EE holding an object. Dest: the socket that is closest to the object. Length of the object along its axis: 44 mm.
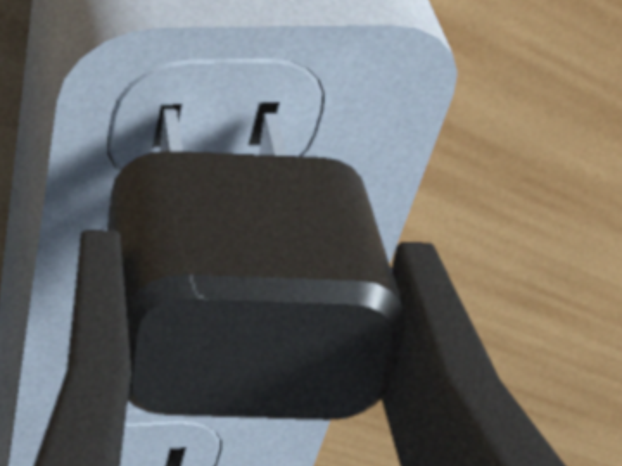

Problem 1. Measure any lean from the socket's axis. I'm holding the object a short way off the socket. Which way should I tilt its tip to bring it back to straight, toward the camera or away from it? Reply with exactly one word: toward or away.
toward

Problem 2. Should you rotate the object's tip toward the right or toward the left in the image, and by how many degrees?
Toward the left, 3°
